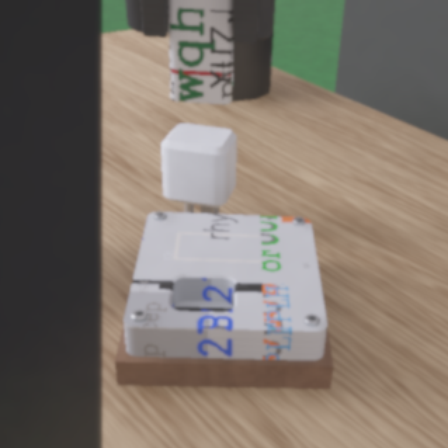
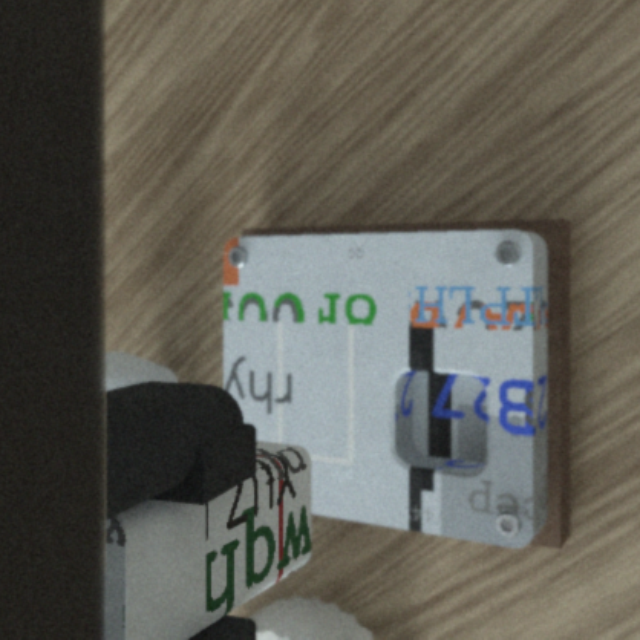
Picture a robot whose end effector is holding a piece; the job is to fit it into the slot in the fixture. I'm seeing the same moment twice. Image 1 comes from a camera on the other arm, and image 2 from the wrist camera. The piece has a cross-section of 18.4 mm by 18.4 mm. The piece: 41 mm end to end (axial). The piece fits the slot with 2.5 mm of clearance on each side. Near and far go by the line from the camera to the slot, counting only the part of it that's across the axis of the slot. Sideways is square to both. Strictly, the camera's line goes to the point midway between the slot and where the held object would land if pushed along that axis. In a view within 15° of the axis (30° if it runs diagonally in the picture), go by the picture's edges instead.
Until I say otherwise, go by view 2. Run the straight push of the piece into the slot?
Yes. It's lined up and straight, so slide it straight in.
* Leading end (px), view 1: (202, 93)
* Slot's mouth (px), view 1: (203, 292)
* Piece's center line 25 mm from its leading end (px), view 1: (201, 7)
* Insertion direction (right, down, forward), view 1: [-0.07, 0.79, 0.61]
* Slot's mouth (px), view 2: (438, 421)
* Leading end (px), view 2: (261, 498)
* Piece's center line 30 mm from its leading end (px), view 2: (129, 558)
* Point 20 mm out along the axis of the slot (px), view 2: (405, 436)
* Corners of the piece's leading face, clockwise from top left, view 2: (214, 434), (311, 446), (311, 567), (214, 547)
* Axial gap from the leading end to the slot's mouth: 74.5 mm
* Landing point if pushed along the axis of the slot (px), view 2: (431, 421)
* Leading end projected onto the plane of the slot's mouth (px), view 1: (203, 289)
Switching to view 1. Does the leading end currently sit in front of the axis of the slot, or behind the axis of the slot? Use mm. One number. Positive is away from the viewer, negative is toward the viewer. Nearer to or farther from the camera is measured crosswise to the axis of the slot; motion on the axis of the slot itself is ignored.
1.7
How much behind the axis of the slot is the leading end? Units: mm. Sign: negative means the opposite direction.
1.7
